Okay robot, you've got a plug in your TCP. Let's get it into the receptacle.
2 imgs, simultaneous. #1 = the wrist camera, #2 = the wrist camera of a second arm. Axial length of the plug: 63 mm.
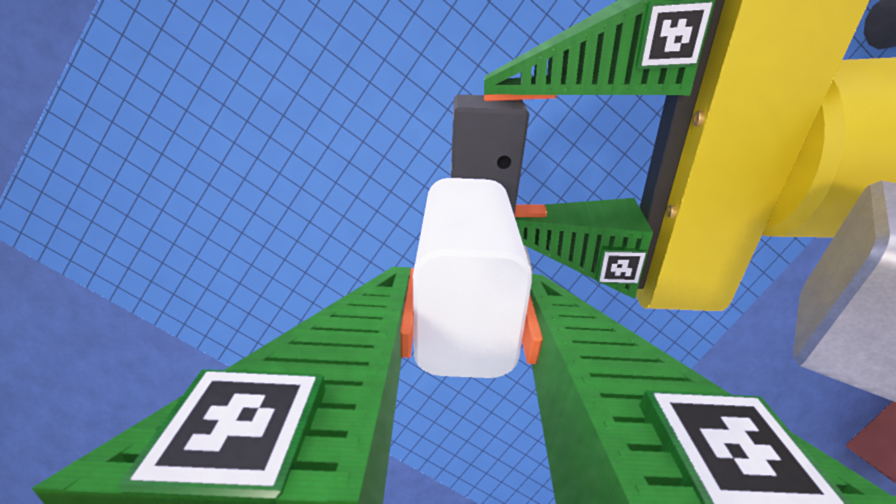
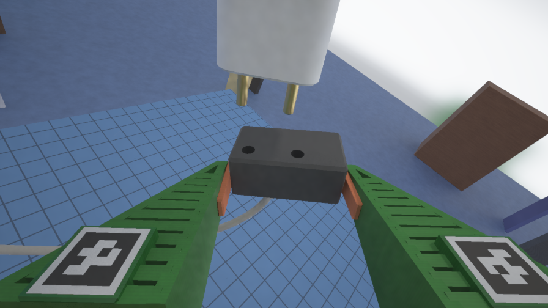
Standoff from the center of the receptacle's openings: 11 mm
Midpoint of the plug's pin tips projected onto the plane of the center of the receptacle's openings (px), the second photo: (264, 132)
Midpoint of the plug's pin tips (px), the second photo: (264, 108)
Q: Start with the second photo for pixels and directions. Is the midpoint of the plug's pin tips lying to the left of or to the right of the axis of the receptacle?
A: Left
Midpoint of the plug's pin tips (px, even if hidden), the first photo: (464, 211)
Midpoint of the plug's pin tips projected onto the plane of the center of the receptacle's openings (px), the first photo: (464, 196)
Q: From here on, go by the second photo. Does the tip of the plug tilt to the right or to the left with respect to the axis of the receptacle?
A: Left
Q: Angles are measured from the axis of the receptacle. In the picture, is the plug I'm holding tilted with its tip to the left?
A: Yes
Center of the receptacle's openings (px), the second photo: (272, 151)
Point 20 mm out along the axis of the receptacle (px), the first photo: (506, 212)
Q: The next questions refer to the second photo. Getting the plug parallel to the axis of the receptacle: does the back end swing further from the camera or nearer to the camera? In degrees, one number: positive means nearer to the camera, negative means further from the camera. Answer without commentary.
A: 0
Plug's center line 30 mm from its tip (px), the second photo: (275, 26)
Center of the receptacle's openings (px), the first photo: (501, 186)
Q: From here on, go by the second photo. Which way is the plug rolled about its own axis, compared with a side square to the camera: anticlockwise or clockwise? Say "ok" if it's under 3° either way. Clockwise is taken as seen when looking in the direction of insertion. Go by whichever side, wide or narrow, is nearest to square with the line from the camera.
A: Clockwise
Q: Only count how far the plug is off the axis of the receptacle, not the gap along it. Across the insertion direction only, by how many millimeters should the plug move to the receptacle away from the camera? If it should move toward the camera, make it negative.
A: -14 mm
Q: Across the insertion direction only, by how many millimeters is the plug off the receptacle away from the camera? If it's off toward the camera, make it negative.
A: +14 mm
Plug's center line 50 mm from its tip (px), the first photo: (467, 289)
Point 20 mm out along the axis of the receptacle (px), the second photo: (274, 103)
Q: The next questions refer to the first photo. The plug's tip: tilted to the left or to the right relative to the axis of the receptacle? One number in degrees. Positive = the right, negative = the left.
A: -1
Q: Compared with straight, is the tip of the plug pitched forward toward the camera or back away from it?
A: The tip is pitched back away from the camera.
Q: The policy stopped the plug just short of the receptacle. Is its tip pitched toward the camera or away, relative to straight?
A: Its tip is pitched away from the camera.
